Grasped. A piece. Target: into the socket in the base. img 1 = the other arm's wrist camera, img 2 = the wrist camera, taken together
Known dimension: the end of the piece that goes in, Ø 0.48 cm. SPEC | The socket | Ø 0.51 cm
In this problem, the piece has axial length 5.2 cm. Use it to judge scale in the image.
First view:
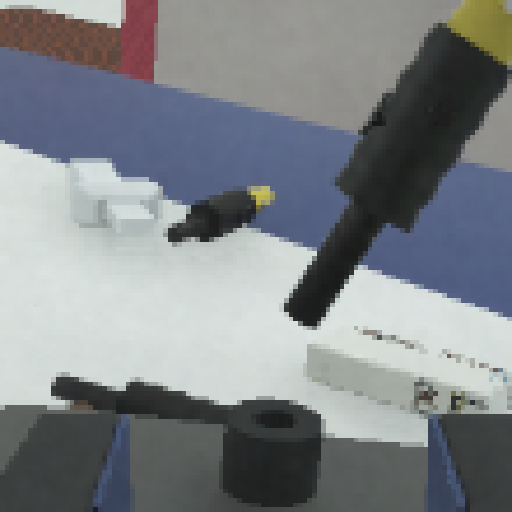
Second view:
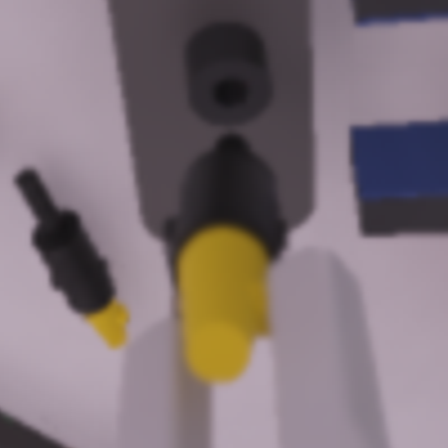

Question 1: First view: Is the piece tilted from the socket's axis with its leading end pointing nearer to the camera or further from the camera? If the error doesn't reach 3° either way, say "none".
Nearer
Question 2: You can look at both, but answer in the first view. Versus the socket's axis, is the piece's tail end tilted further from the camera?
Yes
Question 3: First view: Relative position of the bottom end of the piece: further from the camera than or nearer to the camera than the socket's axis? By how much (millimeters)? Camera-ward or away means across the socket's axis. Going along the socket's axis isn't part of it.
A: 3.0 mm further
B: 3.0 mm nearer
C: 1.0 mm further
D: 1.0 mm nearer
C
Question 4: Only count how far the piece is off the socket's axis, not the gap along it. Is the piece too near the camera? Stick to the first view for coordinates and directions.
No
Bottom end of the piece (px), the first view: (299, 318)
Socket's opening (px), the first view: (275, 419)
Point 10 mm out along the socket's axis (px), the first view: (283, 342)
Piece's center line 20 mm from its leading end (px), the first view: (392, 174)
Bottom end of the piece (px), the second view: (232, 150)
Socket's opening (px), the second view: (230, 93)
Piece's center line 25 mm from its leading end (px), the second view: (227, 224)
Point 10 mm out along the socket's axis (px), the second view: (238, 143)
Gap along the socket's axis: 12.9 mm
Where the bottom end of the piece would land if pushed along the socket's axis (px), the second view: (223, 86)
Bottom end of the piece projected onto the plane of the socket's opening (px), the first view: (288, 417)
